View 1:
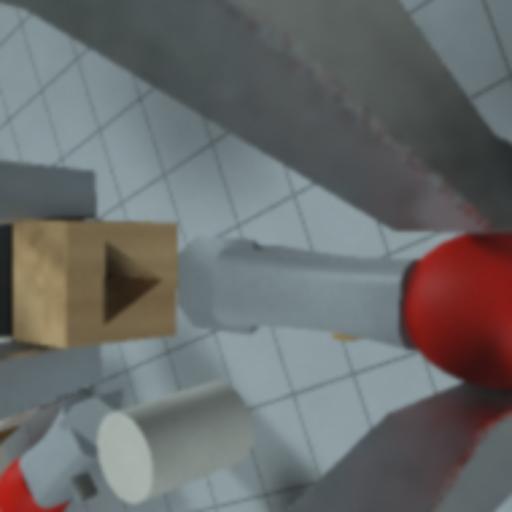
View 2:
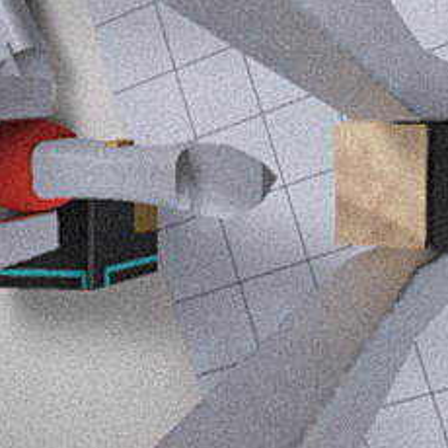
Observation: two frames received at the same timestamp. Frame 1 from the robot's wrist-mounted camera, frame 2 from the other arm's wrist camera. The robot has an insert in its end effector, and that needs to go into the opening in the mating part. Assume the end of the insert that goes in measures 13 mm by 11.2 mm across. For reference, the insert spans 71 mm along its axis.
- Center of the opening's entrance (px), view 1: (124, 282)
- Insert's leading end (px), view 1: (188, 277)
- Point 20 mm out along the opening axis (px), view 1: (210, 289)
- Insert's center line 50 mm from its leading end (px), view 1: (482, 306)
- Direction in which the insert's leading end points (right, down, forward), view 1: [-0.82, -0.05, 0.57]
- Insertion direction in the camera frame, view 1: [-0.80, -0.03, 0.60]
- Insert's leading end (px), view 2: (267, 180)
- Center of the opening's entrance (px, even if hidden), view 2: (354, 174)
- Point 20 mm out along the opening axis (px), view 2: (247, 170)
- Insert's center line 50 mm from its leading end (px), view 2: (38, 165)
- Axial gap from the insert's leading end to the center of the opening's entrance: 16 mm
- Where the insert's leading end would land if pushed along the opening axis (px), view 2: (353, 184)
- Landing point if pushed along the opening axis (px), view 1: (121, 272)
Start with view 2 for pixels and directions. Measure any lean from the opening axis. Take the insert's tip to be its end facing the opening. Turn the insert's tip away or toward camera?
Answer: away
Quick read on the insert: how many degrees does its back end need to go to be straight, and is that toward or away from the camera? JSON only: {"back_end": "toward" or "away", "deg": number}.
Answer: {"back_end": "toward", "deg": 2.0}
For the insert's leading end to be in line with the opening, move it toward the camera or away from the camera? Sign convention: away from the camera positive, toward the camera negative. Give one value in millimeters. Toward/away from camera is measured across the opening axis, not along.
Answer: 0
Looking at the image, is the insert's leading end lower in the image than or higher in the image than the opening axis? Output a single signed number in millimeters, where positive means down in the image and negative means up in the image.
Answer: +2
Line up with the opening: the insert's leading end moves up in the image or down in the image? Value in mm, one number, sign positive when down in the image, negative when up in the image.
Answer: -2
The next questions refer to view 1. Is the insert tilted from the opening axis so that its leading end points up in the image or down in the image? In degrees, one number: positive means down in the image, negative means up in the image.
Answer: -0.7
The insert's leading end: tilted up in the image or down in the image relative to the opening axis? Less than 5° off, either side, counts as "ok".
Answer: ok
